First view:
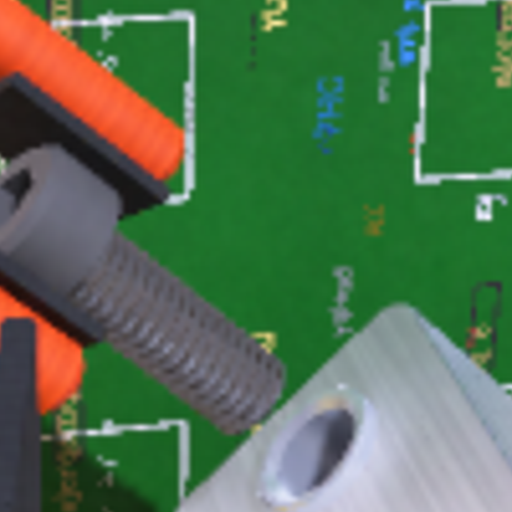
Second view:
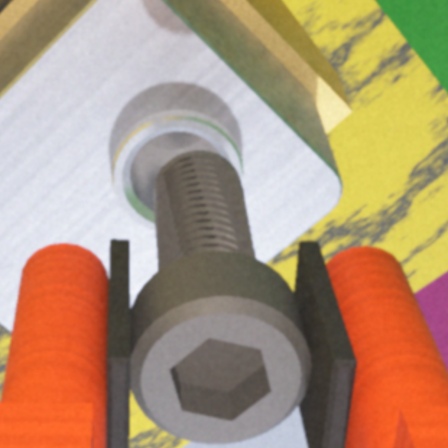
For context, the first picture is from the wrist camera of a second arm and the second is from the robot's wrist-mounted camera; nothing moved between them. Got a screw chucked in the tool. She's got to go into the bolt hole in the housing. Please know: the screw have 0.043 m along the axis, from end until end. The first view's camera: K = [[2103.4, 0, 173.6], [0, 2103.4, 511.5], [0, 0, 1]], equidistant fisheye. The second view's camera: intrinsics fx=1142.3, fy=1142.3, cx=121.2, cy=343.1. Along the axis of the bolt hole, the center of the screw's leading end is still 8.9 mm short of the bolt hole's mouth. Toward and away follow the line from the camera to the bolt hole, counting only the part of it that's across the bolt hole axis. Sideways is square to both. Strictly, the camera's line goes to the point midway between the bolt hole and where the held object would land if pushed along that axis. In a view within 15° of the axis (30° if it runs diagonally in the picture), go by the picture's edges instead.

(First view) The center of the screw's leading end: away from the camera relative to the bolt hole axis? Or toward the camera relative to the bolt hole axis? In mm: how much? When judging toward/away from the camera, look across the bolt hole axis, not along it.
Away, 3.7 mm
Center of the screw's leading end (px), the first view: (253, 397)
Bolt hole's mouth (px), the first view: (309, 447)
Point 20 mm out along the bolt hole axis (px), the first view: (202, 361)
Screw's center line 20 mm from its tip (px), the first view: (142, 310)
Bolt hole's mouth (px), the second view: (177, 178)
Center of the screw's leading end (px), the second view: (197, 189)
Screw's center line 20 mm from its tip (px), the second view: (206, 265)
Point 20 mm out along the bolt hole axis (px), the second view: (183, 251)
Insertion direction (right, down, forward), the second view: [0.00, -0.58, 0.82]
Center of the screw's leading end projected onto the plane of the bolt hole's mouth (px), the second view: (194, 159)
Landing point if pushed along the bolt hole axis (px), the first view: (299, 435)
